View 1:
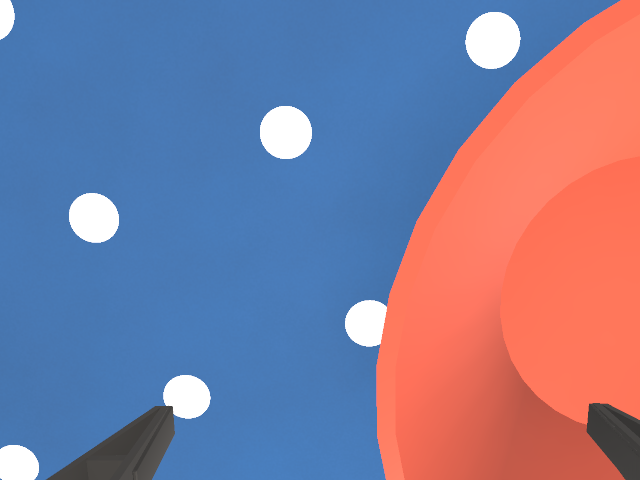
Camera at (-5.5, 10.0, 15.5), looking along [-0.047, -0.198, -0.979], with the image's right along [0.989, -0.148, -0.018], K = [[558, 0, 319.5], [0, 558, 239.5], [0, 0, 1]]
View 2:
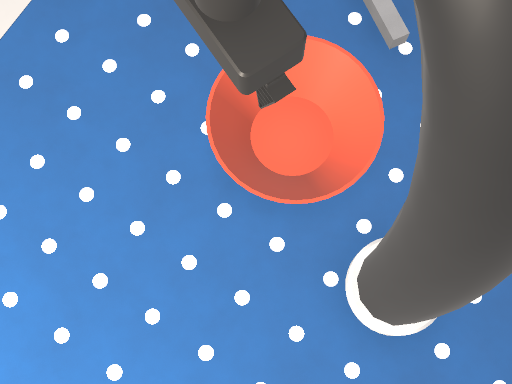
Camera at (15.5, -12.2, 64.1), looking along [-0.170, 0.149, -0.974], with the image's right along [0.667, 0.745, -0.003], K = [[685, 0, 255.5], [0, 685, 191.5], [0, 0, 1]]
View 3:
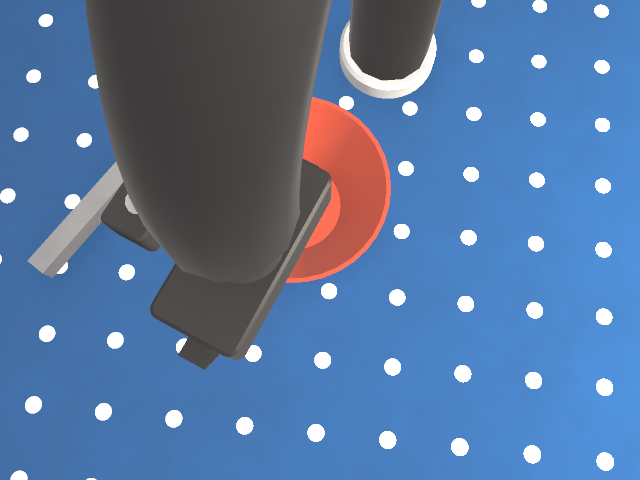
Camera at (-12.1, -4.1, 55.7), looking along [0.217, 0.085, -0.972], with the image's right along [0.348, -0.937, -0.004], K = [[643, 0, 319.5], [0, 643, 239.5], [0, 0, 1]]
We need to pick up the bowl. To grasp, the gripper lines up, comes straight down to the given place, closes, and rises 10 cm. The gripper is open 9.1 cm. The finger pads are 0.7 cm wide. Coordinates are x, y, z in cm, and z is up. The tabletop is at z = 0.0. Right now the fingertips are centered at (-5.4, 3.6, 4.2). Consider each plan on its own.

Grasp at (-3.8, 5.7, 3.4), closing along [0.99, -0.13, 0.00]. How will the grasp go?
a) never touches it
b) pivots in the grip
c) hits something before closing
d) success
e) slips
b

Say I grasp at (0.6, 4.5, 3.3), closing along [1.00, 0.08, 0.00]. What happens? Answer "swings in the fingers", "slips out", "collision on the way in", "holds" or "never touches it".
collision on the way in
